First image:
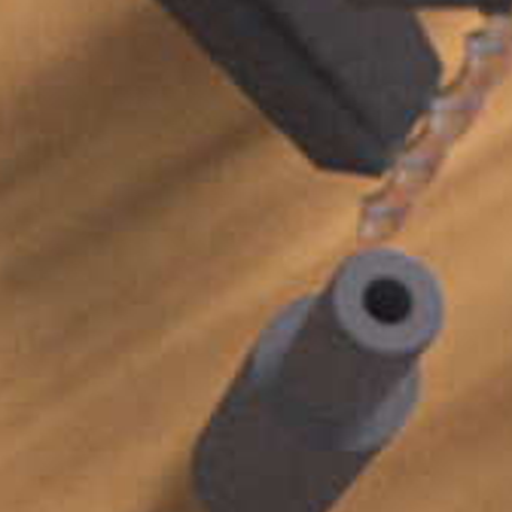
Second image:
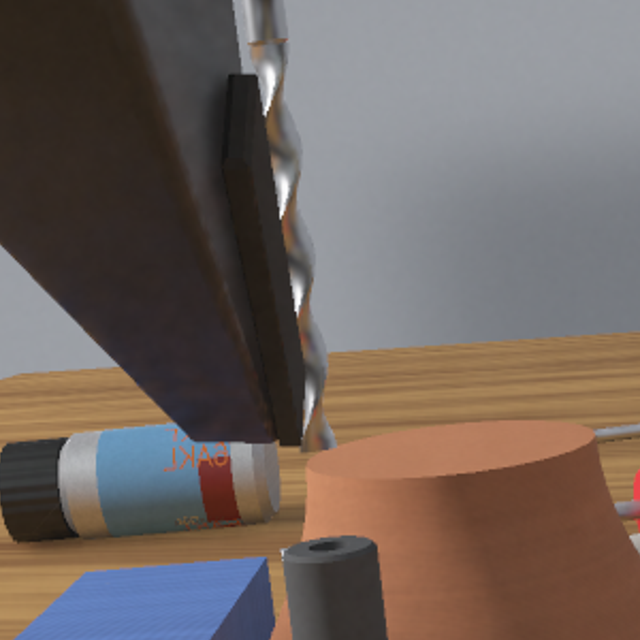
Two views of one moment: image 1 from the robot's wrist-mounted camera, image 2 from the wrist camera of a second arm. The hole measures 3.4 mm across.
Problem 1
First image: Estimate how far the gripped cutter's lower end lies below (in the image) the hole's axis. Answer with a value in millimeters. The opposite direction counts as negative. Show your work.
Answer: Leading end at x=368, y=228, hole at x=387, y=300
Gap along the axis ≈ 8.4 mm
Pushed straight in, it lands at x=337, y=275
Its miss has a component of 25.3 px up in the image
Scale that way ≈ 14.61 px/mm
Offset = 25.3 / 14.61 = 1.7 mm
Answer: -1.7
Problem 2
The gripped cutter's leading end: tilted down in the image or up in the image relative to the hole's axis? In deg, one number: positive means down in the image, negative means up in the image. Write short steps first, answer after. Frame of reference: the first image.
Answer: Leading end at x=368, y=228
20 mm back along its center line: x=456, y=98
If it were straight, that would be at x=453, y=98
The difference has a component of 0.2 px down in the image
At about 16.81 px/mm, that's 0.2 / 16.81 = 0.0 mm
Its back end leans asin(0.0 / 20) = 0° that way
Answer: 0
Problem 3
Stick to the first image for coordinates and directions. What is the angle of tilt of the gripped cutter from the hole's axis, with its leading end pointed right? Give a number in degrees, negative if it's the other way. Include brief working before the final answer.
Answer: Leading end at x=368, y=228
20 mm back along its center line: x=456, y=98
If it were straight, that would be at x=453, y=98
The difference has a component of 3.0 px right
At about 18.09 px/mm, that's 3.0 / 18.09 = 0.2 mm
Its back end leans asin(0.2 / 20) = 1° that way, so its leading end points left
Answer: -1
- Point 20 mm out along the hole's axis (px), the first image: x=471, y=186
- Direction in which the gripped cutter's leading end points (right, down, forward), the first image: [-0.05, 0.37, 0.93]
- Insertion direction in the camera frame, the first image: [-0.04, 0.37, 0.93]
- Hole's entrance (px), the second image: x=329, y=546
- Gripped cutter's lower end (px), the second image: x=318, y=449
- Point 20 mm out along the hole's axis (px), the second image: x=298, y=295
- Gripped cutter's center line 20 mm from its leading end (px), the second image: x=285, y=185
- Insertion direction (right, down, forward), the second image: [0.12, 0.96, 0.24]
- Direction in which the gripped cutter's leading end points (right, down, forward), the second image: [0.12, 0.97, 0.23]
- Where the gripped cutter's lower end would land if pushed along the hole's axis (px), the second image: x=331, y=555
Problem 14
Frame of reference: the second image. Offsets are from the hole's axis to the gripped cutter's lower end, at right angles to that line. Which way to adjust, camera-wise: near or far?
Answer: Far.
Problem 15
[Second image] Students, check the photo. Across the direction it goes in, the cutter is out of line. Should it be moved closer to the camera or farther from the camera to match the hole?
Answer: Farther
